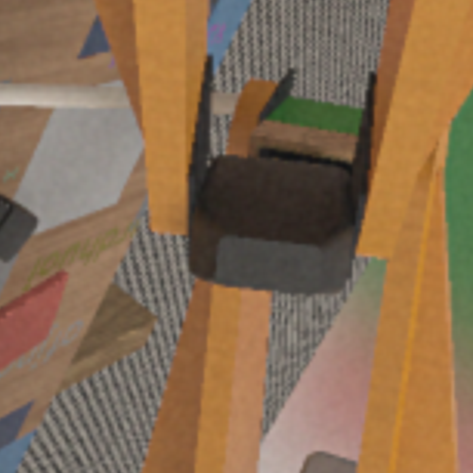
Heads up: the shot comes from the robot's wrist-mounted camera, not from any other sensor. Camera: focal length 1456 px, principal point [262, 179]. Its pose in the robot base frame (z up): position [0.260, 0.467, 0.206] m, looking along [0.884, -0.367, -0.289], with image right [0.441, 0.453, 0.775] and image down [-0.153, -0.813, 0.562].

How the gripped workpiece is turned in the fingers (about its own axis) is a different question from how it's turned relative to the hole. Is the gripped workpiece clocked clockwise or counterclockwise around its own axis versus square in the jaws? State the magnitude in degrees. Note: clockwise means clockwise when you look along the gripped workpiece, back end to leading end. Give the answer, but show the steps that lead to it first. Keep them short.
Across its leading end, its midline runs from [221, 173] to [335, 186]
Square in the fingers, that would run from [221, 173] to [335, 186]
So it's rolled about 0°
So: 0 degrees
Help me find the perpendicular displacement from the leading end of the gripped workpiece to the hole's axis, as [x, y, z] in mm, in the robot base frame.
[0.9, 1.8, 3.9]
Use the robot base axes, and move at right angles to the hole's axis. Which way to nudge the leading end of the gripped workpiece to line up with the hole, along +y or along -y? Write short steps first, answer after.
Move right ≈ 4.4 mm, along [0.20, 0.47, 0.86]
Move toward the bottom of the picture ≈ 0.3 mm, along [0.11, -0.88, 0.46]
y: 4.4 × 0.47 + 0.3 × -0.88 = 1.8 mm
So: +y
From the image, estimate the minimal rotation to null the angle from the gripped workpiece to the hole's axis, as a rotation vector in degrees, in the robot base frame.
[1, -11, 6]
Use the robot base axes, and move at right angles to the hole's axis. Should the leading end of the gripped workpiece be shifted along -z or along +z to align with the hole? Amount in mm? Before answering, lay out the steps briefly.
Move right ≈ 4.4 mm, along [0.20, 0.47, 0.86]
Move toward the bottom of the picture ≈ 0.3 mm, along [0.11, -0.88, 0.46]
z: 4.4 × 0.86 + 0.3 × 0.46 = 3.9 mm
So: +z, 3.9 mm
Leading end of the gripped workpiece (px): [278, 179]
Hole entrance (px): [313, 178]
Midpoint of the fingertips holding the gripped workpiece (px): [275, 208]
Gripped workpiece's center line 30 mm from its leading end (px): [270, 250]
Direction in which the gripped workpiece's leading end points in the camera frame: [0.04, -0.28, 0.96]
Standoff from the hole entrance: 3.0 mm
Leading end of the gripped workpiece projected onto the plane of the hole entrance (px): [283, 174]
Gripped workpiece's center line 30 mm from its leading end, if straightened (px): [217, 249]
